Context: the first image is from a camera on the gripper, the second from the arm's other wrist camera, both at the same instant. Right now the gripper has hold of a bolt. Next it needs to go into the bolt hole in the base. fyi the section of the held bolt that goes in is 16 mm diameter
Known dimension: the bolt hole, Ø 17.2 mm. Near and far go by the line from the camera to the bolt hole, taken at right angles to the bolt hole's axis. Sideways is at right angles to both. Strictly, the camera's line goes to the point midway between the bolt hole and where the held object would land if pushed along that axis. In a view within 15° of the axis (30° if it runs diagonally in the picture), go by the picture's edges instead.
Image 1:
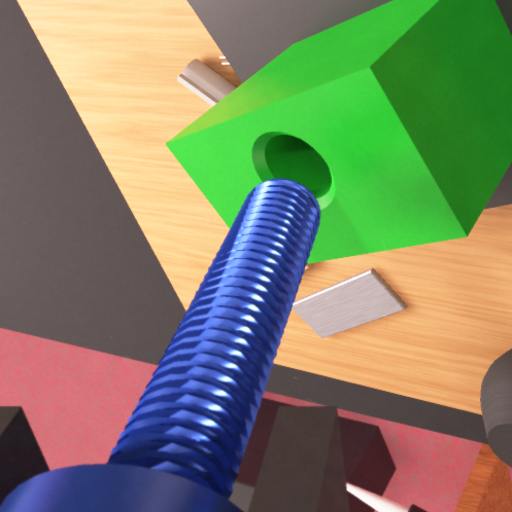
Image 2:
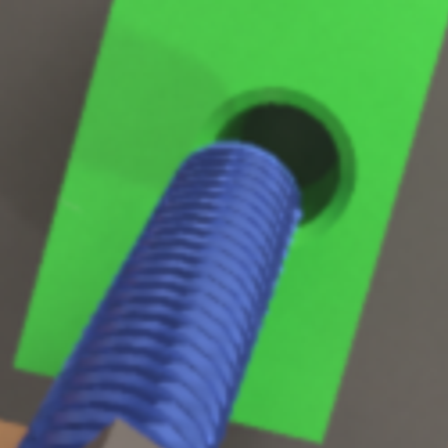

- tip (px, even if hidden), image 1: [284, 209]
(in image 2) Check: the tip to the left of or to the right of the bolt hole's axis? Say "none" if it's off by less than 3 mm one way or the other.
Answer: left
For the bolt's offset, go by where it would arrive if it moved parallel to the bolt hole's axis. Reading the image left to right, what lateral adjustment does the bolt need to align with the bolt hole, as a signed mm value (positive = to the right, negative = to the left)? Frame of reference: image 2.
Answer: +4.0 mm
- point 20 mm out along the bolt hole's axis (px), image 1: [238, 228]
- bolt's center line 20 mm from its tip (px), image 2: [195, 289]
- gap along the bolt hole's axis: 0.0107 m
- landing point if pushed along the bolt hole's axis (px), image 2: [243, 187]
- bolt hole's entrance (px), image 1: [292, 172]
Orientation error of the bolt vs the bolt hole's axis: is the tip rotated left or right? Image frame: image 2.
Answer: right
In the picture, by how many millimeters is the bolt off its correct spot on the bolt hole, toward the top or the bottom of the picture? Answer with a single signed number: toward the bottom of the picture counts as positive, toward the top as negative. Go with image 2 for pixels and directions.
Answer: +2.4 mm
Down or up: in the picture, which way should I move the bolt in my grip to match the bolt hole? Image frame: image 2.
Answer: up
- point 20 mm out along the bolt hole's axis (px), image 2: [265, 185]
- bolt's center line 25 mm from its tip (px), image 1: [254, 280]
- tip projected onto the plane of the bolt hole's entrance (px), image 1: [311, 180]
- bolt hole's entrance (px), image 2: [274, 169]
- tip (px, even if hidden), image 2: [236, 197]
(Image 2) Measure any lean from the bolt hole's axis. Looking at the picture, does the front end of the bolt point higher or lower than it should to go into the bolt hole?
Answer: higher
